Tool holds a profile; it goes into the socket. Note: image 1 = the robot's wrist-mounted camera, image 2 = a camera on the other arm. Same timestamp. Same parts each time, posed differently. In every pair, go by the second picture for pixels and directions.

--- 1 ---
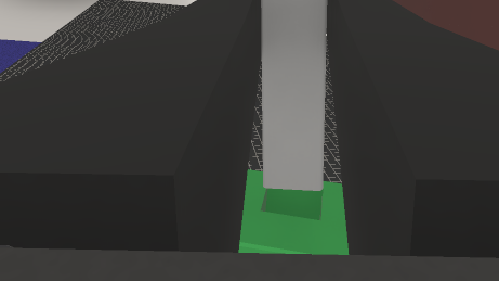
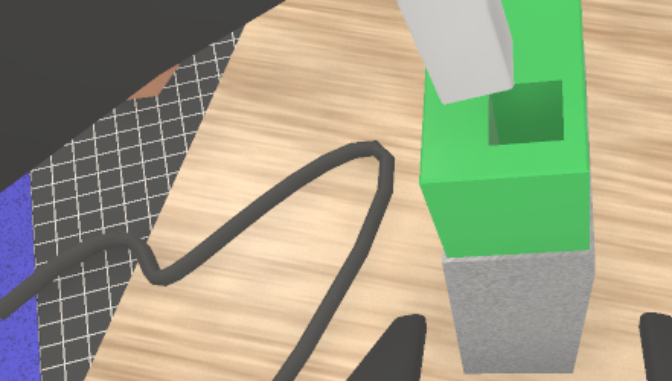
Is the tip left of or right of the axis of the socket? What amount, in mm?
8.6 mm left
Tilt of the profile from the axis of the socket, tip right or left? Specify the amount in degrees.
8° right
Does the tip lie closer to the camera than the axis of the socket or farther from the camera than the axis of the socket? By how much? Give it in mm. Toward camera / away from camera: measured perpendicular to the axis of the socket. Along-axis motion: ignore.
1.4 mm farther
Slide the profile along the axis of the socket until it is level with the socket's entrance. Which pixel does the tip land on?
(485, 114)

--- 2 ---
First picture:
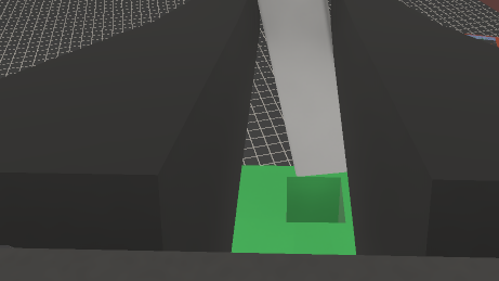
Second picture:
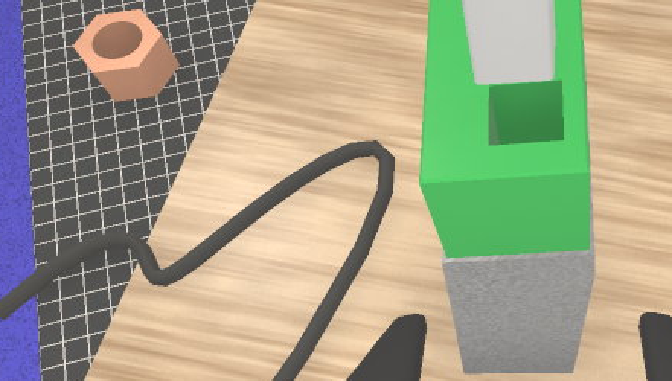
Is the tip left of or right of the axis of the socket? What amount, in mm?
0.6 mm left
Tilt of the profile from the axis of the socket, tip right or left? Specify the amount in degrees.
1° left
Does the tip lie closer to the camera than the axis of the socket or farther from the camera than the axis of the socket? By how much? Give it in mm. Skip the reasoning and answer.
1.9 mm closer
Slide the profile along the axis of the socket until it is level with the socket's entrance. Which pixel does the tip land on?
(523, 119)

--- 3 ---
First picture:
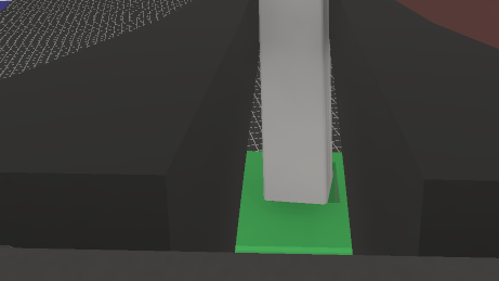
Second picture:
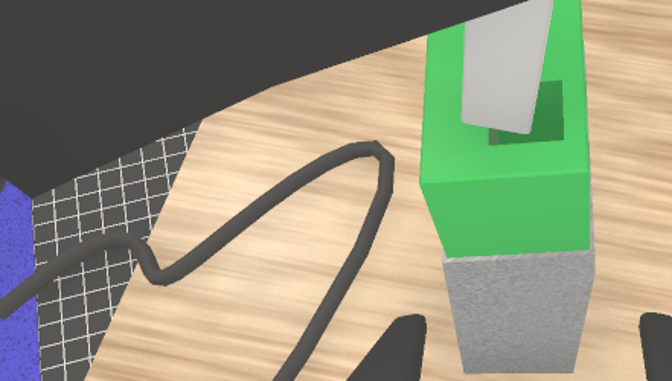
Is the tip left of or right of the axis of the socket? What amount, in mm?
5.0 mm left
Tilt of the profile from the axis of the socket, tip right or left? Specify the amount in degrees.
11° left
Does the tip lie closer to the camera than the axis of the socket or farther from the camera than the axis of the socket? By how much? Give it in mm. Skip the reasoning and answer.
2.2 mm farther
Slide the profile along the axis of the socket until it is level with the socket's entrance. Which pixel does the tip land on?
(501, 108)
